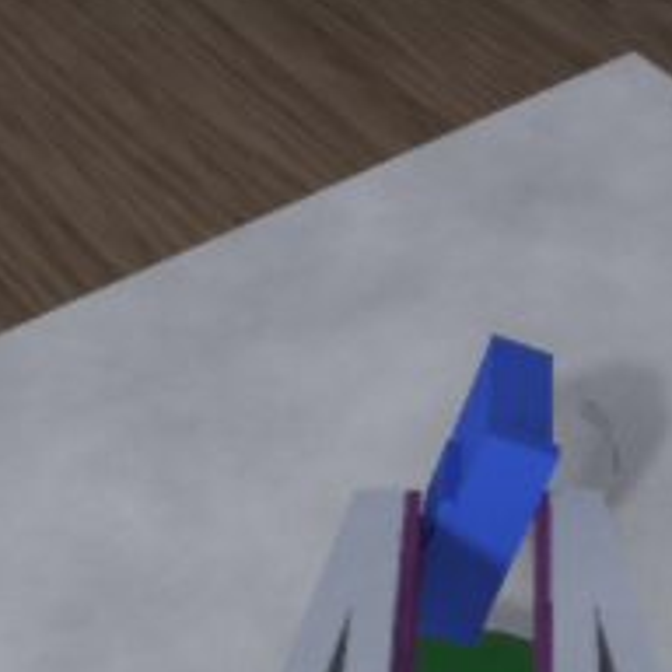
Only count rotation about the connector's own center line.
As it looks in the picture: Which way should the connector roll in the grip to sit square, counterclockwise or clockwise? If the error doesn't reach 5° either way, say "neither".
counterclockwise
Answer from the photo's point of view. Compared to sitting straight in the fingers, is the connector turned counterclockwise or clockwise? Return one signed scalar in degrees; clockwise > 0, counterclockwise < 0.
21
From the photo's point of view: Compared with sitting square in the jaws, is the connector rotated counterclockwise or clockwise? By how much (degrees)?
clockwise, 21°
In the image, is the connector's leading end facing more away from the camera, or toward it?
away
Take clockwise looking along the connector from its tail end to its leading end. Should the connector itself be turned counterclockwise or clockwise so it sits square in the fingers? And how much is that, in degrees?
counterclockwise, 21°
